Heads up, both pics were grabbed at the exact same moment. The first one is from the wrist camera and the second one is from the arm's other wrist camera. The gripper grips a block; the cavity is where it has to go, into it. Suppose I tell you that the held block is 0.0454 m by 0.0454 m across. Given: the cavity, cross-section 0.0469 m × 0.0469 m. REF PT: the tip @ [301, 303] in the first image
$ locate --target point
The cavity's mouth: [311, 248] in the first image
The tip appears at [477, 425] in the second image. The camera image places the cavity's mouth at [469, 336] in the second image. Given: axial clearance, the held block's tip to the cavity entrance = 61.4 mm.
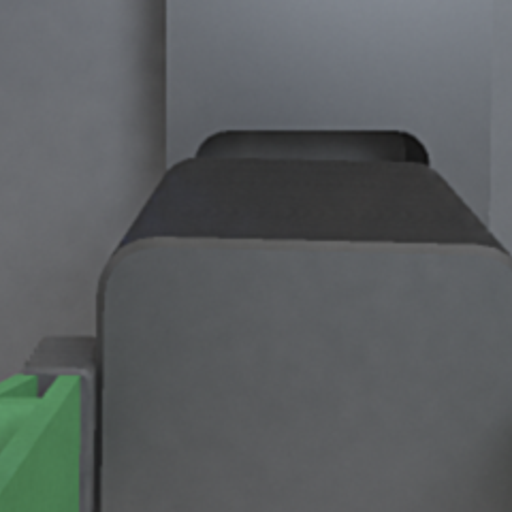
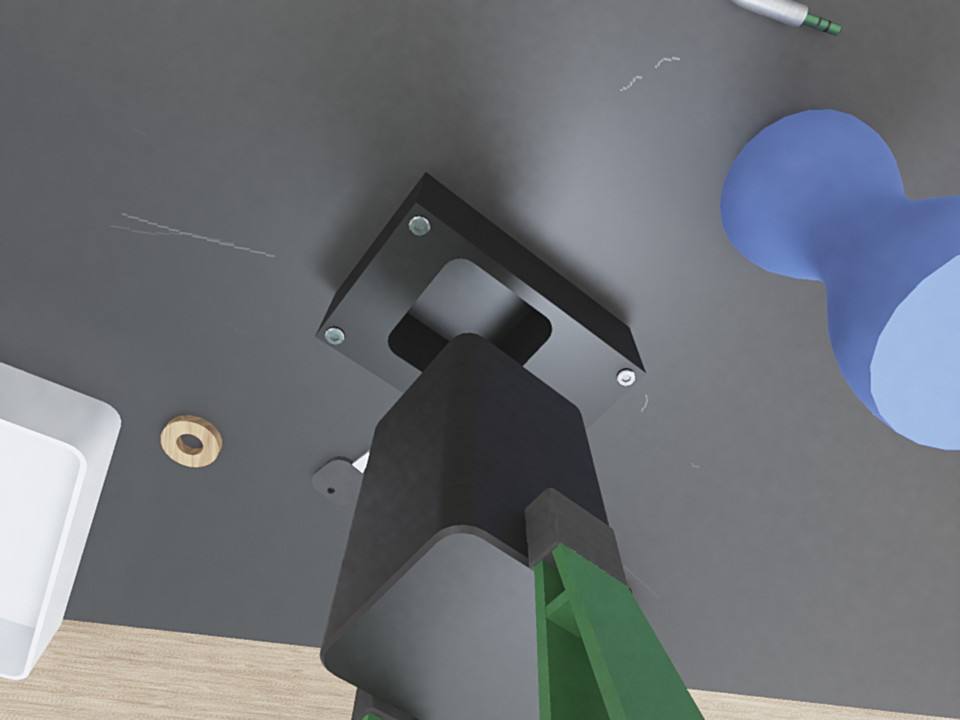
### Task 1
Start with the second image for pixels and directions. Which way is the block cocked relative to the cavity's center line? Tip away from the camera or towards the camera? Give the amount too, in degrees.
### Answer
Away, 3°
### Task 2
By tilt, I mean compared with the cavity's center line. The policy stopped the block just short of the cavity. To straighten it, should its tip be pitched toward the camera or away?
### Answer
Its tip should be pitched toward the camera.
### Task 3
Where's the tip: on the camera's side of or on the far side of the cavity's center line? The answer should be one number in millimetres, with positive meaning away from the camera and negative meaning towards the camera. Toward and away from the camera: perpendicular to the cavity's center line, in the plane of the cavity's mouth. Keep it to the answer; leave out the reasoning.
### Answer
-4.7
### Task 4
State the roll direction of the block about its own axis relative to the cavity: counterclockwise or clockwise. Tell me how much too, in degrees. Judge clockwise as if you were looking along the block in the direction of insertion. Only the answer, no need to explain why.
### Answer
Clockwise, 1°
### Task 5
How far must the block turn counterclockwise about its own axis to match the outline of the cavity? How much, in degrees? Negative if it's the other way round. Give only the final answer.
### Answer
+1
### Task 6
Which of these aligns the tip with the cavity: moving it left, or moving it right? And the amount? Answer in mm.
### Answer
Left, 4.1 mm
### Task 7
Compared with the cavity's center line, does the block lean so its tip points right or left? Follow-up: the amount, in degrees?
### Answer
Left, 1°
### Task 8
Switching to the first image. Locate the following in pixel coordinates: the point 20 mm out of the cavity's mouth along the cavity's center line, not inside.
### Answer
[320, 264]
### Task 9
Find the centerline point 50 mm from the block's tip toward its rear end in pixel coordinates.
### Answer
[307, 387]
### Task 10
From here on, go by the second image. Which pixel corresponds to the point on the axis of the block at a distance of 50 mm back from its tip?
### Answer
[477, 547]
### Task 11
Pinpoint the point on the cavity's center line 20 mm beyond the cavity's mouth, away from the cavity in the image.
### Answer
[467, 364]
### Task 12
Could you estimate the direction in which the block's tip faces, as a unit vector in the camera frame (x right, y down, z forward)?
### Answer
[0.00, -0.46, 0.89]
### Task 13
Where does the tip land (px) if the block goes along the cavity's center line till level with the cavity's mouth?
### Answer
[481, 325]
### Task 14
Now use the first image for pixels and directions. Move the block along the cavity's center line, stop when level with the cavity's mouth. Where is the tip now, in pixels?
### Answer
[280, 244]
